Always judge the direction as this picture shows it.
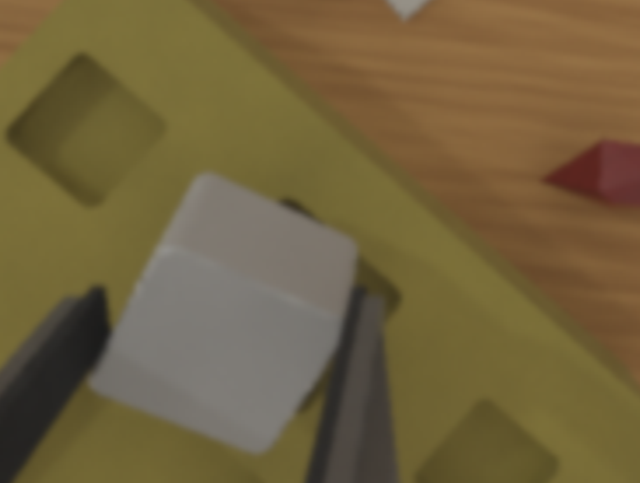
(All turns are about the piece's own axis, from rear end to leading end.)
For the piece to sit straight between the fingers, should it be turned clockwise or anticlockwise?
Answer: anticlockwise
